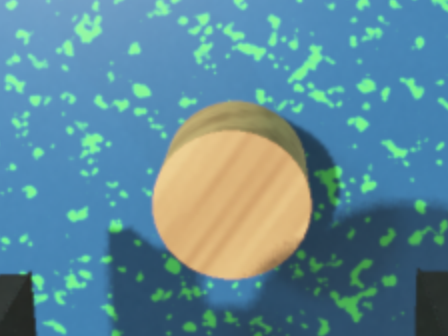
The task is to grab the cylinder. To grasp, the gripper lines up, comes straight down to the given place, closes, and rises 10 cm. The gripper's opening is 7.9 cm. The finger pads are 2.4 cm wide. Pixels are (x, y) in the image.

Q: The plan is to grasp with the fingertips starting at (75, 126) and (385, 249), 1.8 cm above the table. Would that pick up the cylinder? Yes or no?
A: Yes
